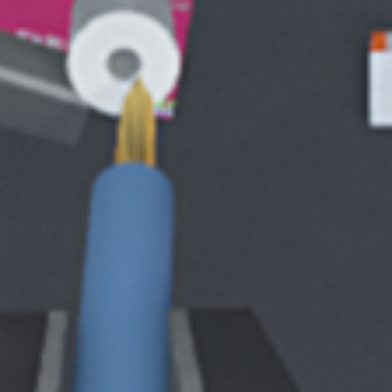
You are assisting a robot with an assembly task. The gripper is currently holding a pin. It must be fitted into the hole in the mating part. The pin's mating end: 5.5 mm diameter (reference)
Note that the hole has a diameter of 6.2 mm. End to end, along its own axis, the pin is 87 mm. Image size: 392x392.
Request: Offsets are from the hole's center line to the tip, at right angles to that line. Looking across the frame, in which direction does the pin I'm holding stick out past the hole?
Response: To the right.
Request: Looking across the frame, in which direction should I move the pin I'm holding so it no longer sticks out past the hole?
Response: To the left.
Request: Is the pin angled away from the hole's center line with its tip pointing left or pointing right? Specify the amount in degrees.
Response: Right, 4°
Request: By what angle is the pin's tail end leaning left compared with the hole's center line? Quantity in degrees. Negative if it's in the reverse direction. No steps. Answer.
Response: +4
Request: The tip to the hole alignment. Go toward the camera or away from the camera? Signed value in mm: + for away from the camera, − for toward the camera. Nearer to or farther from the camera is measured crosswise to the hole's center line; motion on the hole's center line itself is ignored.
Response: -2.0
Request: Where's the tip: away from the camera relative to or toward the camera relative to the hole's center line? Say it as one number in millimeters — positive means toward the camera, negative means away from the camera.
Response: -2.0
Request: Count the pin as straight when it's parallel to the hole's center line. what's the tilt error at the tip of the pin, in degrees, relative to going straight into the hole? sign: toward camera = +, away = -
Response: +8°
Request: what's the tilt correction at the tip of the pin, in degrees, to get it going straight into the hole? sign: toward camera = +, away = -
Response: -8°
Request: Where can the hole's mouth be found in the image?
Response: (123, 65)
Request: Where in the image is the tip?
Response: (139, 77)
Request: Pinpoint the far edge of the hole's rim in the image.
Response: (124, 81)
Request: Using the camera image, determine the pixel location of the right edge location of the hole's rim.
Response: (141, 64)
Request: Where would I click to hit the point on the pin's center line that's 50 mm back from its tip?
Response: (128, 270)
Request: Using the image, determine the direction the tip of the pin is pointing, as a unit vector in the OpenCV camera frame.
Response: [0.04, -0.61, 0.79]
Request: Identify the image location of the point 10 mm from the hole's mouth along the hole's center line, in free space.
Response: (124, 89)
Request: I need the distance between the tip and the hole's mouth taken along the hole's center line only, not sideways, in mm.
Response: 1.0 mm
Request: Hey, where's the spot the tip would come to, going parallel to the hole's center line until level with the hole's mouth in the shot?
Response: (139, 75)
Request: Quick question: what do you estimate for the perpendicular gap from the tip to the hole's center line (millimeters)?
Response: 3.3 mm
